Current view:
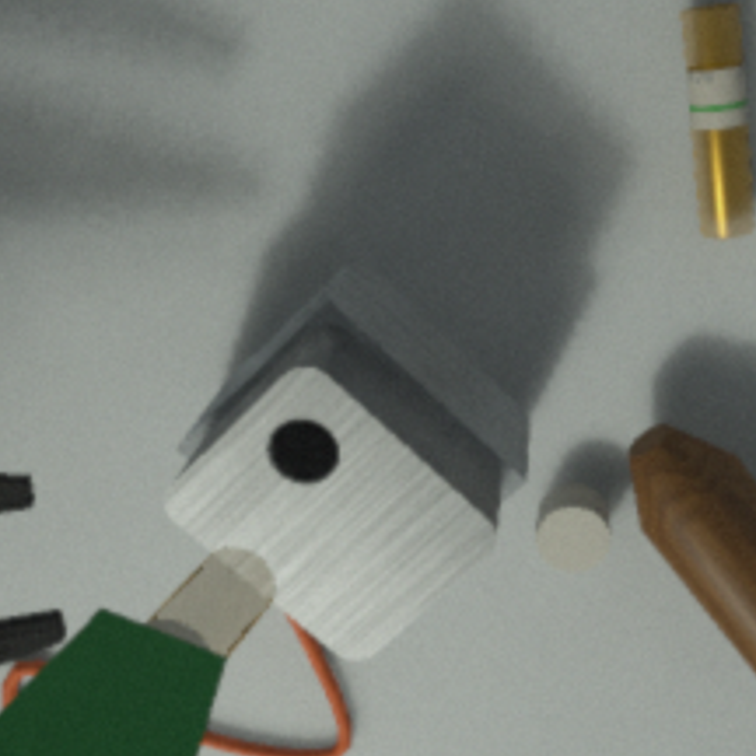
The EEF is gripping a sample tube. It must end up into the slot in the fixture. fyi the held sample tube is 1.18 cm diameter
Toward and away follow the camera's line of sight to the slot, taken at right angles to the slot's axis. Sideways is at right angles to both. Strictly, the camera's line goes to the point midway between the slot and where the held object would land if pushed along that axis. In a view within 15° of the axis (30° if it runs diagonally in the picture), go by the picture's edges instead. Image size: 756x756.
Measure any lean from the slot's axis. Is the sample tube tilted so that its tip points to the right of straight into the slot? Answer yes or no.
yes

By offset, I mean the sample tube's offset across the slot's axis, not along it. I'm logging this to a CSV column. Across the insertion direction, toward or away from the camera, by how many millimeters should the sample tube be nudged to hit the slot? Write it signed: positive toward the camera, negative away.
3.1
